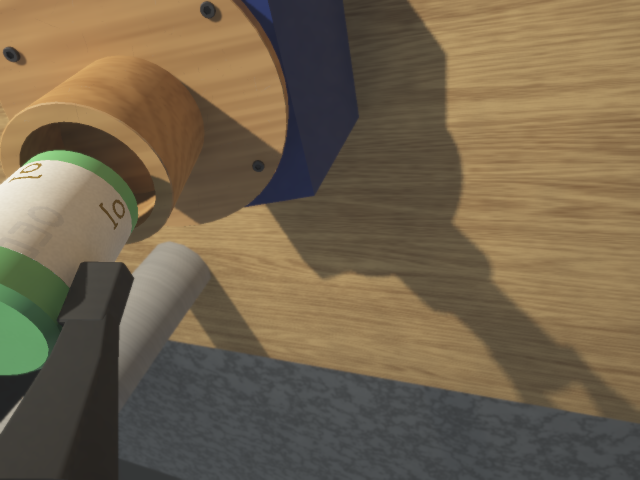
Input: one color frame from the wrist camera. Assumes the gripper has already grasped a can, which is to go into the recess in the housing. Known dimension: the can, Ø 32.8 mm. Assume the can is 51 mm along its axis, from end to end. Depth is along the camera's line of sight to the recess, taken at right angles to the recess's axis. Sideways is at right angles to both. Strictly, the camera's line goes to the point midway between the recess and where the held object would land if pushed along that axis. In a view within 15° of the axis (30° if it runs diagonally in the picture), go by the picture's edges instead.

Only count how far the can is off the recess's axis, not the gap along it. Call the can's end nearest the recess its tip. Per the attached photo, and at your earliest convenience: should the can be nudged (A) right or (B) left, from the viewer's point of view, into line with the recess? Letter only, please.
B
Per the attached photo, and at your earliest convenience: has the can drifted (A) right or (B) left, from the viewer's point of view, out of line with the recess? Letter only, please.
A
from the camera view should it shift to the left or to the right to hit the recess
to the left
